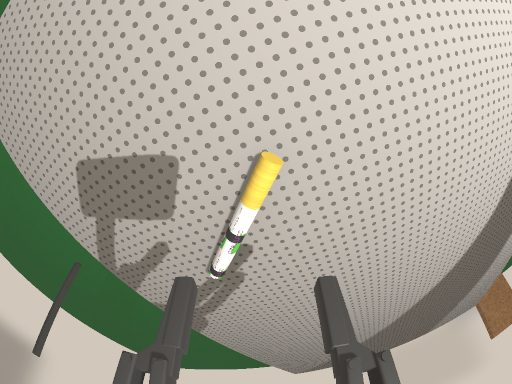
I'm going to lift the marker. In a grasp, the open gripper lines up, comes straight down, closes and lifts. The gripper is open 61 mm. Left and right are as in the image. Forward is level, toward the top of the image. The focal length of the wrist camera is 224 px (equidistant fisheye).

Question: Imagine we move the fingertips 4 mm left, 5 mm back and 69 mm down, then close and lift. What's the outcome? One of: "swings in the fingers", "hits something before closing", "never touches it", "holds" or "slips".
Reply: slips

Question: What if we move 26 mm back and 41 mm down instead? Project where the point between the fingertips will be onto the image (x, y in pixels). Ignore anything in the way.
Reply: (255, 255)

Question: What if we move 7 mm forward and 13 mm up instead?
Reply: (255, 301)

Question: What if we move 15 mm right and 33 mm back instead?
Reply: (279, 311)
